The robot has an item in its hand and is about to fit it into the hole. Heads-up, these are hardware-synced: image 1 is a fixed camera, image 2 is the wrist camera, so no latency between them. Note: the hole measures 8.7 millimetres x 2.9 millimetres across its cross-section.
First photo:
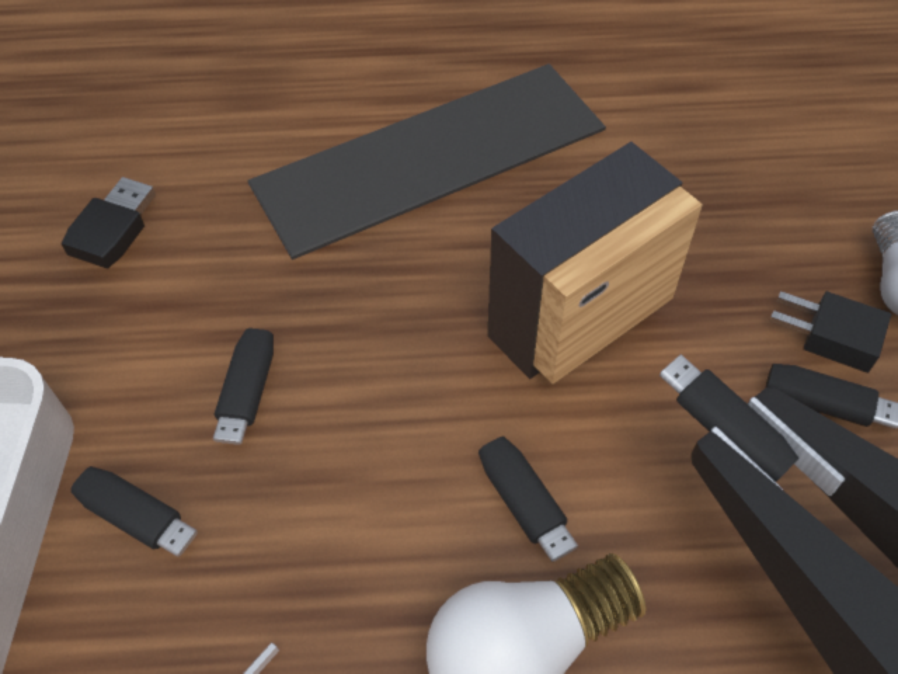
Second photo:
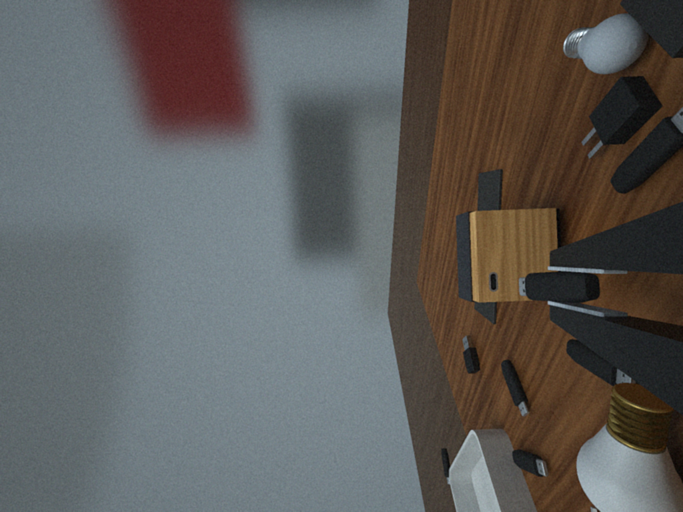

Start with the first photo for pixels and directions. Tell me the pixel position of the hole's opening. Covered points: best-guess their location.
[593, 294]
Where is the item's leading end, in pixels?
[669, 364]
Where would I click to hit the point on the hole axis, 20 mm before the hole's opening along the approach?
[648, 345]
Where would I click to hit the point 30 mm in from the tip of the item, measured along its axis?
[764, 451]
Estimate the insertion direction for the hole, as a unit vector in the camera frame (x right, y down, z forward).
[-0.62, -0.65, 0.44]
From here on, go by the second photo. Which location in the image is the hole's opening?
[493, 281]
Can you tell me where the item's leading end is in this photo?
[521, 286]
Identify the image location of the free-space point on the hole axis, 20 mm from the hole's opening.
[512, 285]
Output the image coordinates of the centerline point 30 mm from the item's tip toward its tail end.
[576, 286]
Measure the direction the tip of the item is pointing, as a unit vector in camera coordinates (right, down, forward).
[-0.12, 0.09, 0.99]
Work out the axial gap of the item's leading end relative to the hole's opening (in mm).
27.3 mm
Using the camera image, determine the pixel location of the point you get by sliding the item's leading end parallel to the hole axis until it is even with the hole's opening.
[493, 281]
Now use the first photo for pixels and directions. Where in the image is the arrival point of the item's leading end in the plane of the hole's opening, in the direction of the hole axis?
[593, 294]
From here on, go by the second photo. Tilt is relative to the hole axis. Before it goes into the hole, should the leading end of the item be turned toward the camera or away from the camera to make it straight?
away
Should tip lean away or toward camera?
away
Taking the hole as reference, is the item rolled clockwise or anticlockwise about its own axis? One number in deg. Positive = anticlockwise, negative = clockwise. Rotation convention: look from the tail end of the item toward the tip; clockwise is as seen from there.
-2
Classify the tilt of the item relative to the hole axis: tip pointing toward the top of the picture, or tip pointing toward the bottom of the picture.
down
